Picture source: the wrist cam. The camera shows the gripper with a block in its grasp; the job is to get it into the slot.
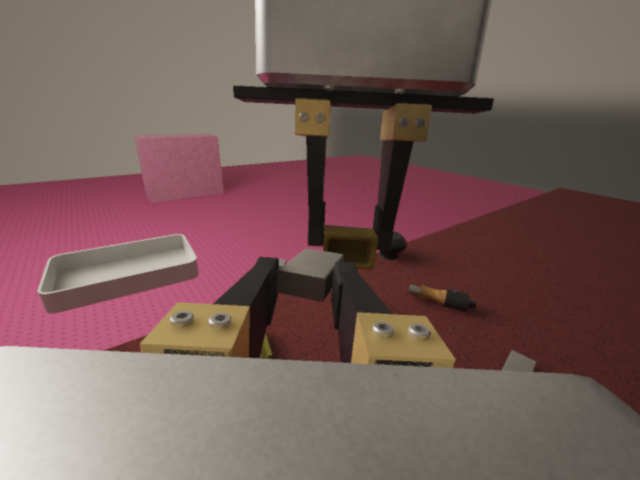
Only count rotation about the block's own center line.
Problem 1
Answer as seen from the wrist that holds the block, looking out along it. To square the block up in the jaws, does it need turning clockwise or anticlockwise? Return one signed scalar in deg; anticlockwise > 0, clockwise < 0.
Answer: 0
